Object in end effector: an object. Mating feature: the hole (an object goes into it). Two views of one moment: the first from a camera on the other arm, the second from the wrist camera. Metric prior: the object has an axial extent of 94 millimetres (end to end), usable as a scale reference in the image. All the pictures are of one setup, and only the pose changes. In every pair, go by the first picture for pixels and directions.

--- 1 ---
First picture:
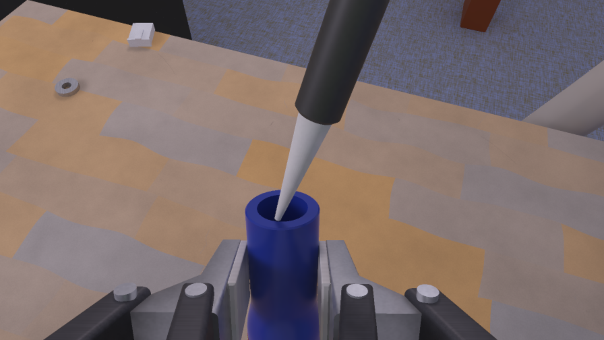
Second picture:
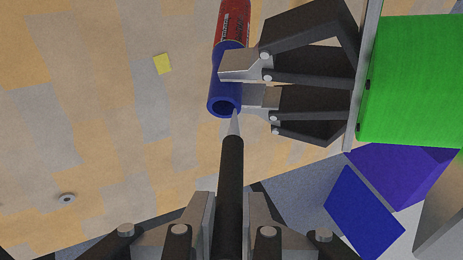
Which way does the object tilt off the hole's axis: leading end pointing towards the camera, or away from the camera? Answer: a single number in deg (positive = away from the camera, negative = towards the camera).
7
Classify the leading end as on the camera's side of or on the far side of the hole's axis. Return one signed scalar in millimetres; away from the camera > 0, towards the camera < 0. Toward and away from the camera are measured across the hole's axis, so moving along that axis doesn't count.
-6.4
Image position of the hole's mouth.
[282, 207]
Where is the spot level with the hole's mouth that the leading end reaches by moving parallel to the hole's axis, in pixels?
[277, 220]

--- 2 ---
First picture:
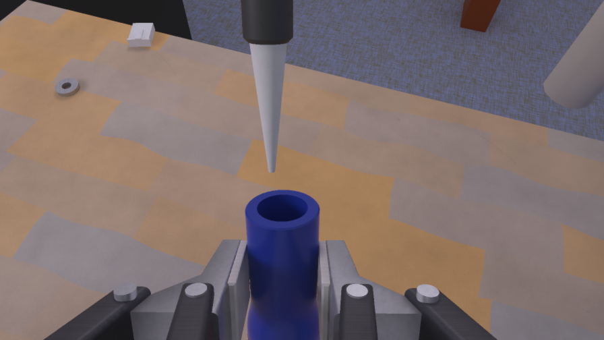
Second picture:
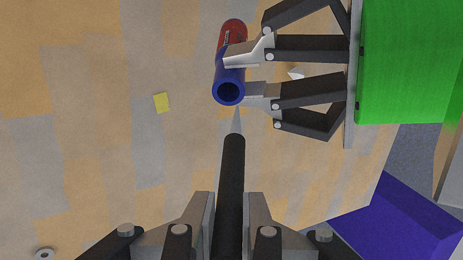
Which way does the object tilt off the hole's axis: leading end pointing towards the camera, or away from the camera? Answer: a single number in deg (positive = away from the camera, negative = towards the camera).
-1
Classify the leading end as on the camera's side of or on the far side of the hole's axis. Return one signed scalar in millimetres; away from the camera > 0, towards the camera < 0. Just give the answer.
-5.3
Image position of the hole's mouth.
[282, 207]
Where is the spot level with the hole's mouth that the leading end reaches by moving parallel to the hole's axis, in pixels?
[273, 218]
